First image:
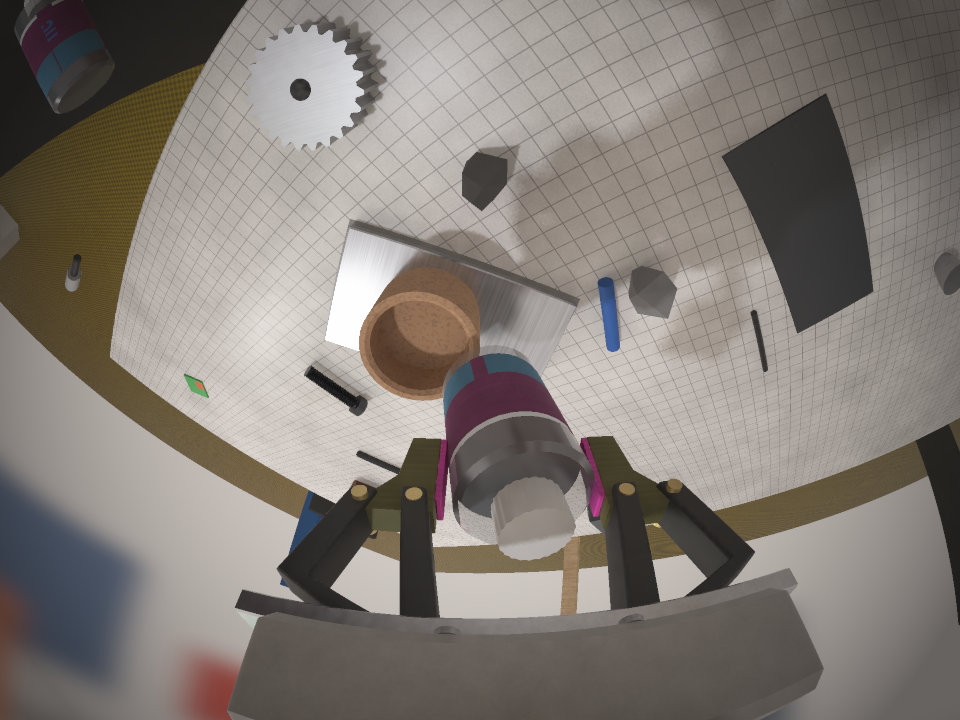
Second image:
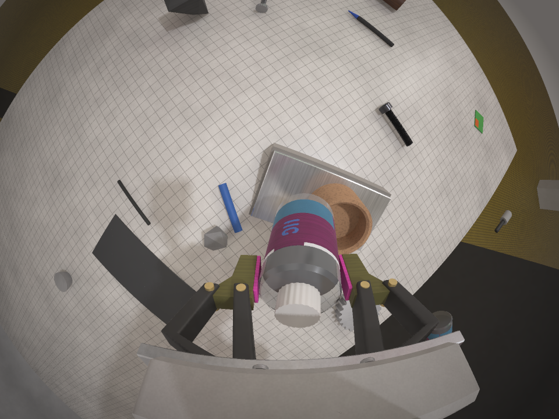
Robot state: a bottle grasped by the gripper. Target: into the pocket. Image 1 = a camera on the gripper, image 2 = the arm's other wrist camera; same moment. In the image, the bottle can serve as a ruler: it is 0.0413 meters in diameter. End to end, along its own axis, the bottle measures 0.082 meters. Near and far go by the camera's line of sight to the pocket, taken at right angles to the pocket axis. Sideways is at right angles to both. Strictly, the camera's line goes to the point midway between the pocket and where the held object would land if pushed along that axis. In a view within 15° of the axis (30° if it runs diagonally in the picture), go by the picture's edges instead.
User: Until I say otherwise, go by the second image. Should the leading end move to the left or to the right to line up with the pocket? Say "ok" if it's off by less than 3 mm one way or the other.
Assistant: Right
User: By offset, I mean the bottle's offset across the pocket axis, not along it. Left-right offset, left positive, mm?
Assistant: 23 mm
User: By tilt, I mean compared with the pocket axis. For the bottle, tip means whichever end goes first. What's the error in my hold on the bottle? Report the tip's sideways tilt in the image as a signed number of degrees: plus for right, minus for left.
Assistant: 8.4°
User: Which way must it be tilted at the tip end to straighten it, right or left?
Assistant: left
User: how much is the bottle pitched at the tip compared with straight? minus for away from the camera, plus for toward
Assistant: +2.6°
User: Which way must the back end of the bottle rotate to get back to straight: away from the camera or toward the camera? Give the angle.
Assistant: Toward the camera, 2.6°
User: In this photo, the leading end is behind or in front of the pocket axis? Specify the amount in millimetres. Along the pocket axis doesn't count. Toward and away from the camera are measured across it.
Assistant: In front, 25 mm
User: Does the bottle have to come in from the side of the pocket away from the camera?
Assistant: No
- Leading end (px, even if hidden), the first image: [490, 388]
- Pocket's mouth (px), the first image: [418, 350]
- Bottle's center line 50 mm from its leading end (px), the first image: [513, 461]
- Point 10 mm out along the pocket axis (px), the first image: [414, 361]
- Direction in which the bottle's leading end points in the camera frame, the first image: [-0.12, -0.40, 0.91]
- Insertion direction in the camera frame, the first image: [0.00, -0.49, 0.87]
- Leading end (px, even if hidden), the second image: [304, 217]
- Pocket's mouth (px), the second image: [341, 229]
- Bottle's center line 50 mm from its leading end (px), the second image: [301, 267]
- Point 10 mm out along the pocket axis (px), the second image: [344, 236]
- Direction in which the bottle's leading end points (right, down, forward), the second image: [0.12, -0.51, 0.85]
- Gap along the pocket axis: 7 mm
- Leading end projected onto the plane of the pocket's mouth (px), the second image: [303, 213]
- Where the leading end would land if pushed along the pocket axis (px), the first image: [490, 379]
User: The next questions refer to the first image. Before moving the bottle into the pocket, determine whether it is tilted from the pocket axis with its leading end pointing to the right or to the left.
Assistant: Left
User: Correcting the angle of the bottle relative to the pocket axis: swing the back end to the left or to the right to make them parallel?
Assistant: Left
